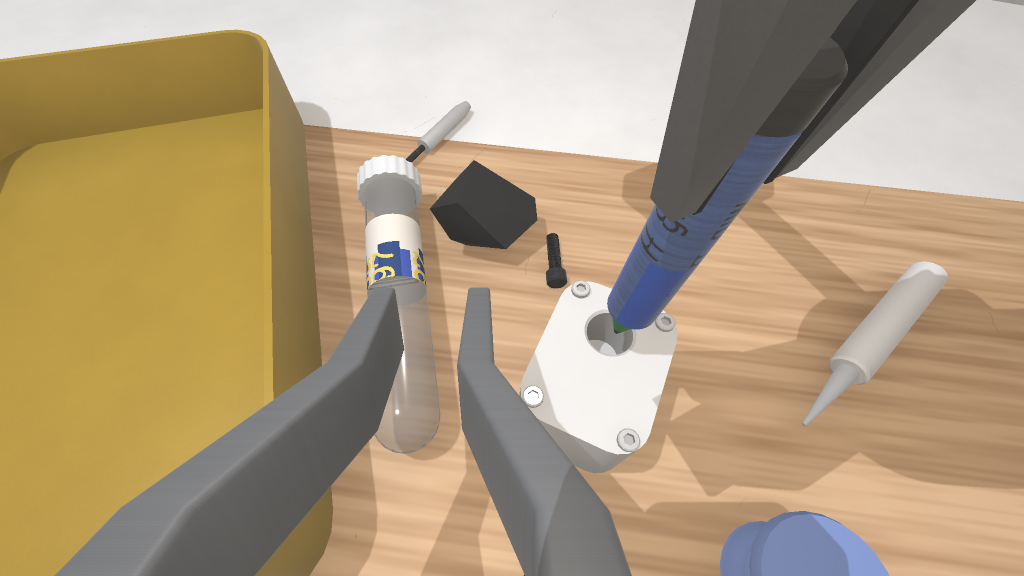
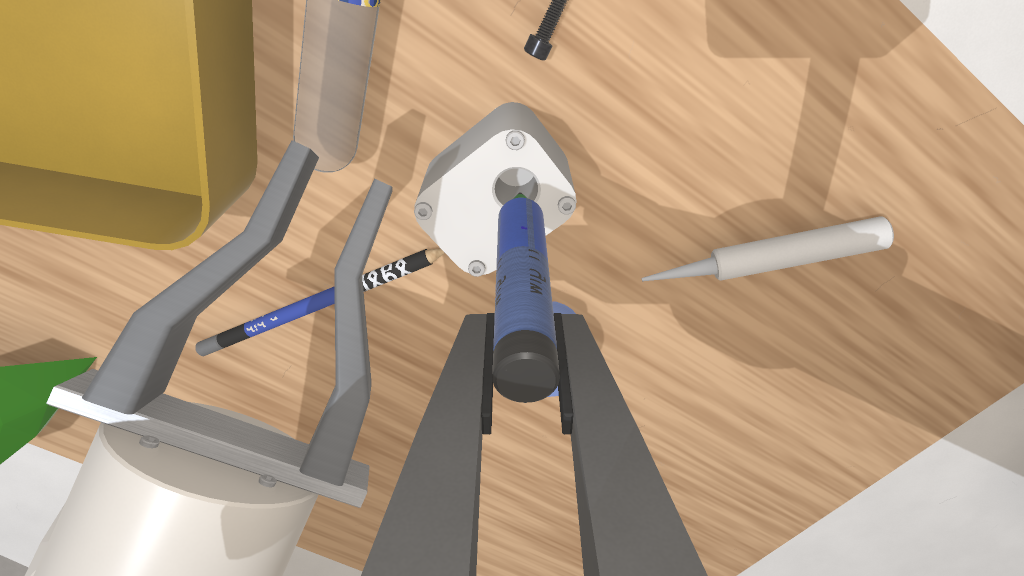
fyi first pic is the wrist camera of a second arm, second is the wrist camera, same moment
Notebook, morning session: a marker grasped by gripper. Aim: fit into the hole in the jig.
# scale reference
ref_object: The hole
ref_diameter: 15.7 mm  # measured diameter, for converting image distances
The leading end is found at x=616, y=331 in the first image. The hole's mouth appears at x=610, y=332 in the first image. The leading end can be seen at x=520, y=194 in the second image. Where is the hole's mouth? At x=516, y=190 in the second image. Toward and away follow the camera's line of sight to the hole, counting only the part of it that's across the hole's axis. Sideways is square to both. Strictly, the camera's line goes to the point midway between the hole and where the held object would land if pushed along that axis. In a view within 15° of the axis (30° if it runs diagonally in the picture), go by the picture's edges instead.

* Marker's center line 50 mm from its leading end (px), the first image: x=669, y=247
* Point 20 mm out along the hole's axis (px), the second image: x=516, y=213
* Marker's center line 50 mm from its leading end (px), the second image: x=522, y=266
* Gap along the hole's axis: 1.1 mm
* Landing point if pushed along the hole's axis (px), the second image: x=520, y=192
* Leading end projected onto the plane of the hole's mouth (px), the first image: x=615, y=333
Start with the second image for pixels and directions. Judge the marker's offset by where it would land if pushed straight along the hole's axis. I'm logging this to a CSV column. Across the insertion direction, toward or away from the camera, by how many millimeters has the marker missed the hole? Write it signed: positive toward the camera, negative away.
-1.1
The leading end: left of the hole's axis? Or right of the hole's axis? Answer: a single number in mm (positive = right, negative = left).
1.3
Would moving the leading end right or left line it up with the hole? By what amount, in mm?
Left, 1.3 mm
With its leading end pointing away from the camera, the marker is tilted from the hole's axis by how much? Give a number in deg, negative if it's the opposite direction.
-2.2
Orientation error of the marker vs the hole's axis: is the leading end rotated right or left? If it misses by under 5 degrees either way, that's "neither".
neither
